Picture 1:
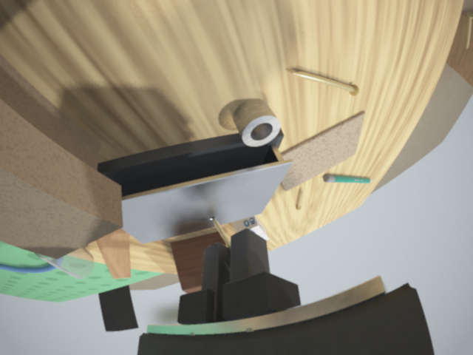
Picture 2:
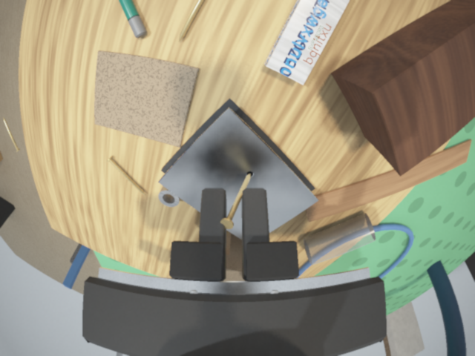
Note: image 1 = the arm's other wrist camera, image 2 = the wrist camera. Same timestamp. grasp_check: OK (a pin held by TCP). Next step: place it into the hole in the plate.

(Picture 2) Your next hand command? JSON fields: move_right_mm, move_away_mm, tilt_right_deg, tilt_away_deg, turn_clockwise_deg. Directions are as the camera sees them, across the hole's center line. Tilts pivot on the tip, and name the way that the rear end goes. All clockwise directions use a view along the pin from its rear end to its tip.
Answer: {"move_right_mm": -0.1, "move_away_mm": 0.7, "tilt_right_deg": 18, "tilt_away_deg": 1, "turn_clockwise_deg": 0}
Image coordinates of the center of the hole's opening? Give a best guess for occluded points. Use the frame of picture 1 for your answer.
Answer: [212, 218]
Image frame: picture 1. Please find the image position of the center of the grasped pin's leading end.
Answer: [213, 218]
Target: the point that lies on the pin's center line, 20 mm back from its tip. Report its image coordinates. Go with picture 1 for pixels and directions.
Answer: [229, 244]
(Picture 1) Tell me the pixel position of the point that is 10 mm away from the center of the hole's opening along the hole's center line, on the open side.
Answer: [217, 233]
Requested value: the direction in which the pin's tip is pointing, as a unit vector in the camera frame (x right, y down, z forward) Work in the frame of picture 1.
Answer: [-0.51, -0.64, 0.58]
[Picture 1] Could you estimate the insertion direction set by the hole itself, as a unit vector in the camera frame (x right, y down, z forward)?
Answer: [-0.31, -0.84, 0.45]
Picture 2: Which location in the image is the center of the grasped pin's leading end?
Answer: [249, 173]
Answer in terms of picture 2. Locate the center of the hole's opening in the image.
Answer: [249, 174]
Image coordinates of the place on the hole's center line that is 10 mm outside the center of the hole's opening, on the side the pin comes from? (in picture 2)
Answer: [250, 183]
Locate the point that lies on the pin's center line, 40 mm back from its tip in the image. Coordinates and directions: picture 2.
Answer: [229, 218]
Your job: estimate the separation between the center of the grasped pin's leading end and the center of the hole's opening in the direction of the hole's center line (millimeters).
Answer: 0.2 mm
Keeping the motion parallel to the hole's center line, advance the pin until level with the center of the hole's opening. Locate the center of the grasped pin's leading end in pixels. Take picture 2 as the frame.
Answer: [249, 173]
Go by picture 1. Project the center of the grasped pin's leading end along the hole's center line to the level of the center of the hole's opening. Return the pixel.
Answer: [213, 218]
